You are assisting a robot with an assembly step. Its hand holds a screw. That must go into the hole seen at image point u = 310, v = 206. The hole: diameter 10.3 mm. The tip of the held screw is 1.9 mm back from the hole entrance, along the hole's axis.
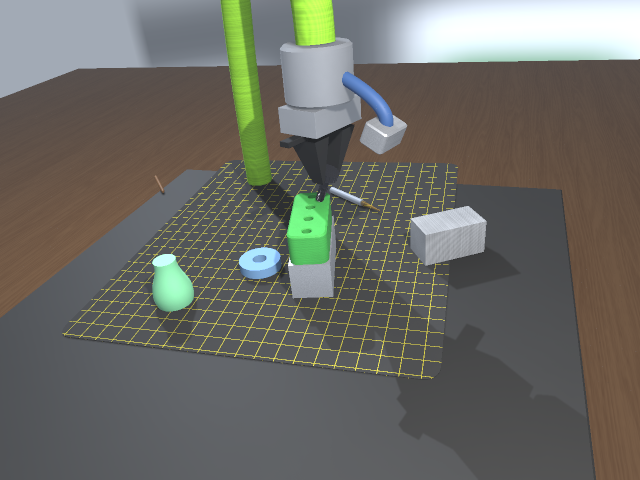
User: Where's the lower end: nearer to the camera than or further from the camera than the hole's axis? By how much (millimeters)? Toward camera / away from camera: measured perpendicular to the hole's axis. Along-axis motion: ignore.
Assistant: Hard to tell from this view: probably between 4.0 mm further and 15.0 mm further. A closer look or another angle would help.

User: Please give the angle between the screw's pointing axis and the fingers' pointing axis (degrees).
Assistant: 24

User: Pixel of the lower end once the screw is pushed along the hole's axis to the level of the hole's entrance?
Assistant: [319, 200]

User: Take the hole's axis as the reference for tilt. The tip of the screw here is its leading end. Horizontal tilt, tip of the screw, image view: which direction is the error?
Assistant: Left

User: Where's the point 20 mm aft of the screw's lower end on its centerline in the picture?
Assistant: [324, 186]

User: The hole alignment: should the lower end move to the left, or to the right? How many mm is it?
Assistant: 11.6 mm left

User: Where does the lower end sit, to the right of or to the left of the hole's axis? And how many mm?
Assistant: 11.6 mm right

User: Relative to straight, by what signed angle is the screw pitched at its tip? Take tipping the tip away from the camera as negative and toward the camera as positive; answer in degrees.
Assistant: -14°

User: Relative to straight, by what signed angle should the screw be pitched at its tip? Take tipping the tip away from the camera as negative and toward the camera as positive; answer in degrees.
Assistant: +14°

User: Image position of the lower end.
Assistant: [319, 199]

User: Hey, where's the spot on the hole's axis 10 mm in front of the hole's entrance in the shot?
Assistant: [309, 199]
